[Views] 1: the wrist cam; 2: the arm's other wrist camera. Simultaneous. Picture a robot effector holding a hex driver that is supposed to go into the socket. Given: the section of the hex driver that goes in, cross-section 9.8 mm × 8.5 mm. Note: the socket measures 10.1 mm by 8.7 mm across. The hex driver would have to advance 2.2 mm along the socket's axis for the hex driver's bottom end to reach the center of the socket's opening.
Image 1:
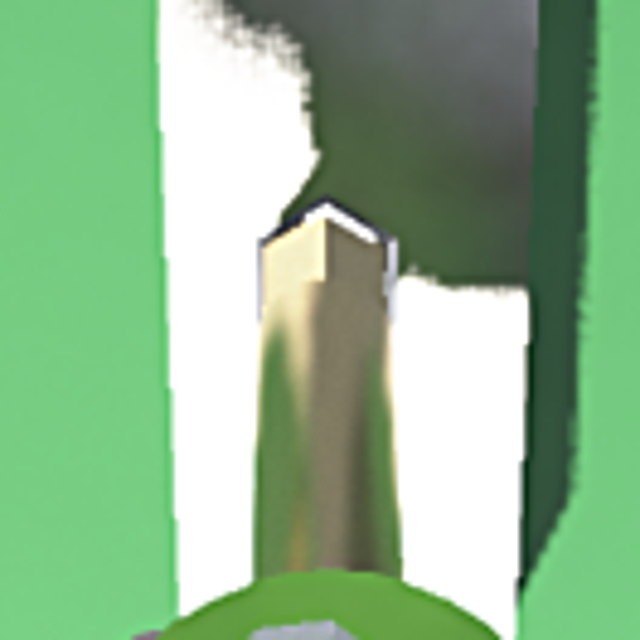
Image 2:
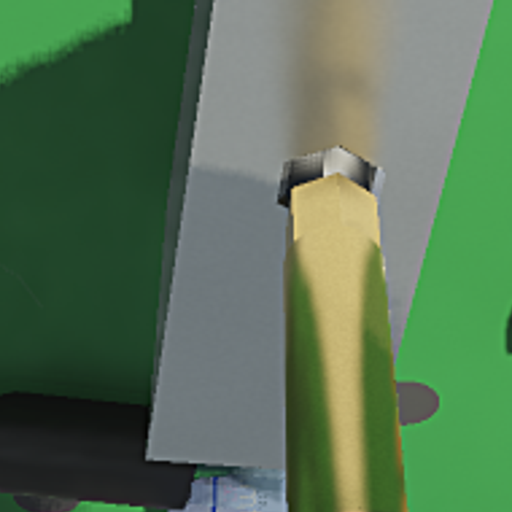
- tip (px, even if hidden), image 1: [324, 277]
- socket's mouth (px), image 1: [326, 284]
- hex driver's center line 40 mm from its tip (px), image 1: [328, 594]
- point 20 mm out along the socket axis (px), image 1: [324, 360]
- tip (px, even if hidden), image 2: [330, 209]
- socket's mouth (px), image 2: [330, 187]
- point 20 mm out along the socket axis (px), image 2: [332, 342]
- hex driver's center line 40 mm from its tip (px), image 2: [345, 480]
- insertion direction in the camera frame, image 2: [-0.03, -0.64, 0.77]
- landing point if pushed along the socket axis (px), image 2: [330, 194]
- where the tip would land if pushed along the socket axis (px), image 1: [324, 270]
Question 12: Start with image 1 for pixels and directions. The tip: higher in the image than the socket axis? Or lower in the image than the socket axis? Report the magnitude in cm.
higher, 0.10 cm
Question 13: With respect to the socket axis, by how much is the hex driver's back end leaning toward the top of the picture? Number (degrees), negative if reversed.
-13
